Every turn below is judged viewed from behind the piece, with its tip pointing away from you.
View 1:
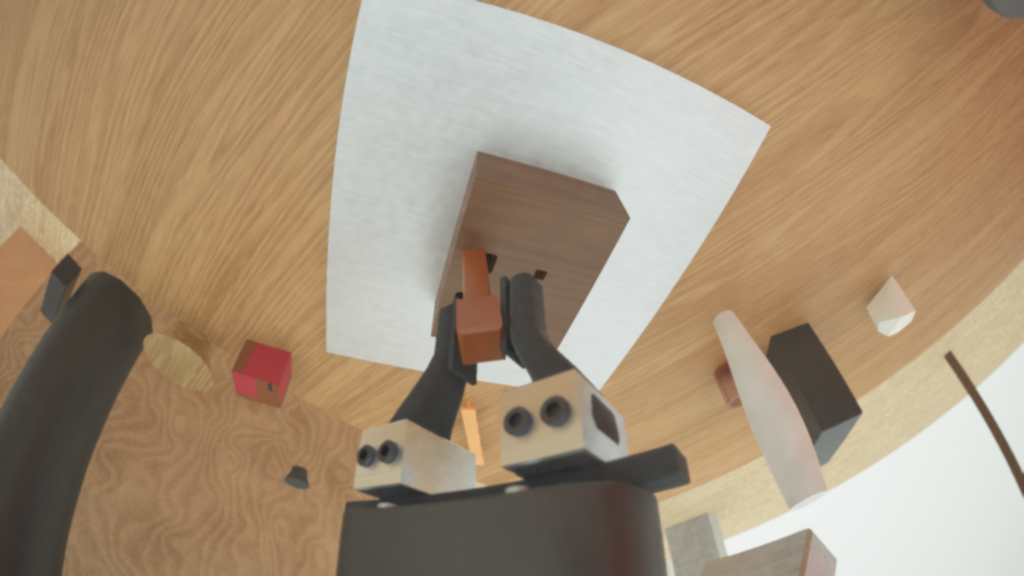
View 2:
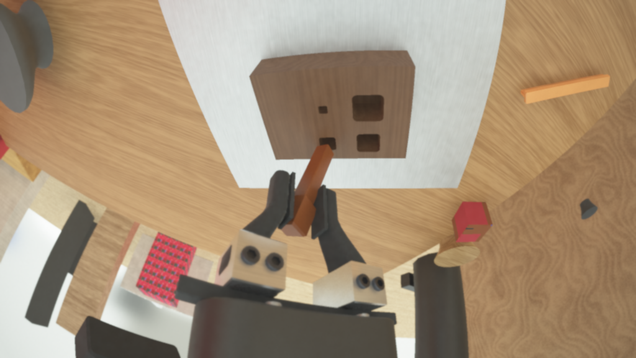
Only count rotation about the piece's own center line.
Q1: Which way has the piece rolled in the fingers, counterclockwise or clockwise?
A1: clockwise

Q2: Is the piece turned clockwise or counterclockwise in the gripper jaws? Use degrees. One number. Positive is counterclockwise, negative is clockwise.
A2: -27

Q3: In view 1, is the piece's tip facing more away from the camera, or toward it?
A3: away
